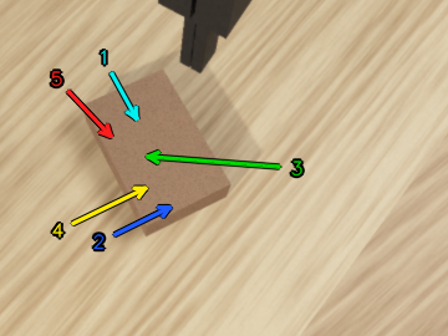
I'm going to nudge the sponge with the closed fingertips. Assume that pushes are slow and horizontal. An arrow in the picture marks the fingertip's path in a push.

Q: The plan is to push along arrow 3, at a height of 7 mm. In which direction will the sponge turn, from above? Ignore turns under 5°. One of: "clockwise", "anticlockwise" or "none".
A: clockwise
